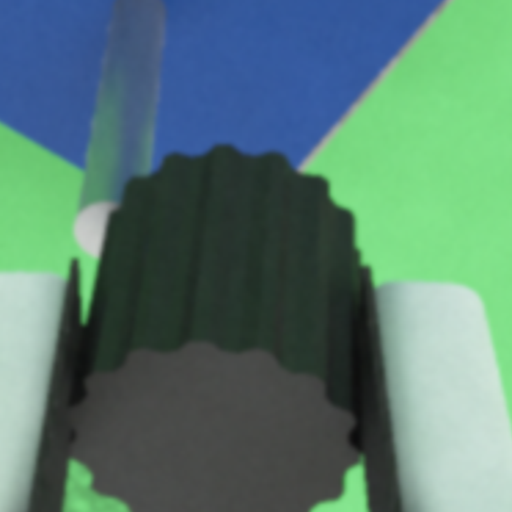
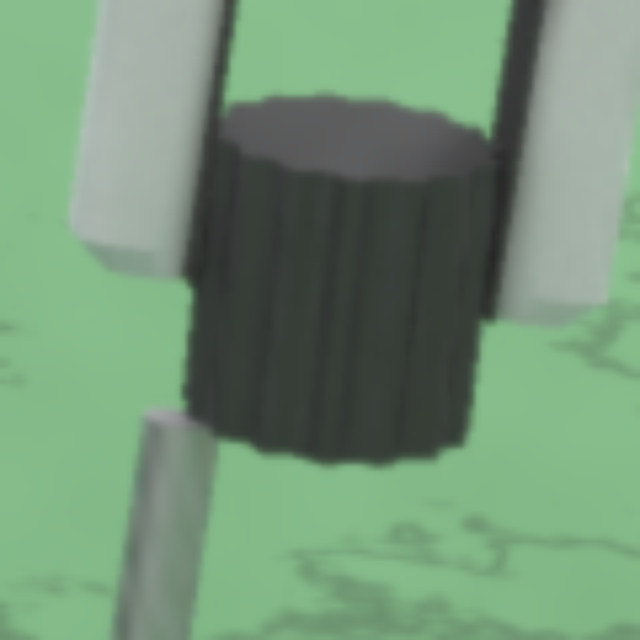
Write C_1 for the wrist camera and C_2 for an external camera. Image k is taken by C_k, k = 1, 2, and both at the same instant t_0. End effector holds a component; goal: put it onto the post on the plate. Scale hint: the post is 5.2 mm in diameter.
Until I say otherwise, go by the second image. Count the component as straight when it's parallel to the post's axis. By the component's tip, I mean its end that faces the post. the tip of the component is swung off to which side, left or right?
right
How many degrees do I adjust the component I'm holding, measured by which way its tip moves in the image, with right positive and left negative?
-3°
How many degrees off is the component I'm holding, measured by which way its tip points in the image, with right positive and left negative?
3°
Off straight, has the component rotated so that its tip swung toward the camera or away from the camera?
Away from the camera
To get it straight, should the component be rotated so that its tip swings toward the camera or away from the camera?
Toward the camera
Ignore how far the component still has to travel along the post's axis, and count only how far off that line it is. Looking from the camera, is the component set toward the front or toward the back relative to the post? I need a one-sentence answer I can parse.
It is set toward the back.
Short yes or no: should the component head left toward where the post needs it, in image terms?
Yes
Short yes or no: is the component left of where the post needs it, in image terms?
No
